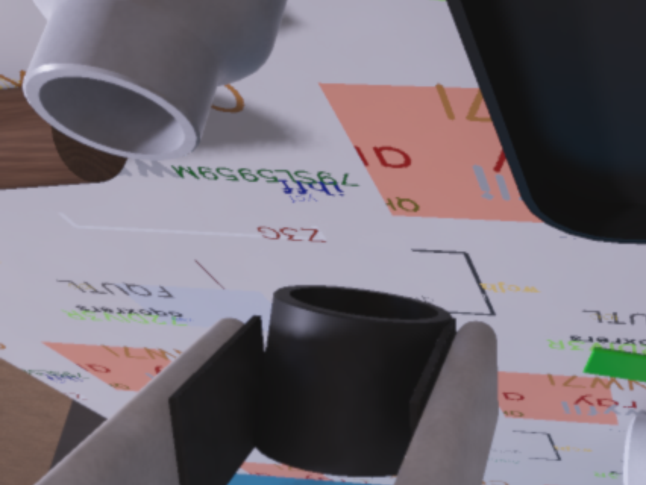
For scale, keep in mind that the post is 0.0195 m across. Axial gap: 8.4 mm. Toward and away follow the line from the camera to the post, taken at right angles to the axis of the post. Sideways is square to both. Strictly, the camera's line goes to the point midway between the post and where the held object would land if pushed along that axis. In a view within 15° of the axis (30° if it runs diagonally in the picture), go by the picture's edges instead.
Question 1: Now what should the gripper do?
Swing the grasped piece's tail end 7 deg left and 31 deg to the near side, pivoting on its leading end. Shift the grasped piece 35 mm left and 17 mm to the near side. Then push it straight on.
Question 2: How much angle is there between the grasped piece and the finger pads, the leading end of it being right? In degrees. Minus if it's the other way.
9
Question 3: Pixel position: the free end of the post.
[113, 117]
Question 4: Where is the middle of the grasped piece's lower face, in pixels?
[365, 302]
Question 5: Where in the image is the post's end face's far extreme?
[113, 155]
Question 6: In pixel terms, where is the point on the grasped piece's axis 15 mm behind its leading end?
[349, 405]
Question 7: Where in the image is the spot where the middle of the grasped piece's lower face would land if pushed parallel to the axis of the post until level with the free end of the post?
[376, 250]
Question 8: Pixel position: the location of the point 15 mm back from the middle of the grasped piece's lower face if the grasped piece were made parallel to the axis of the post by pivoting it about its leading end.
[343, 404]
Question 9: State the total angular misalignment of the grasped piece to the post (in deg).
31
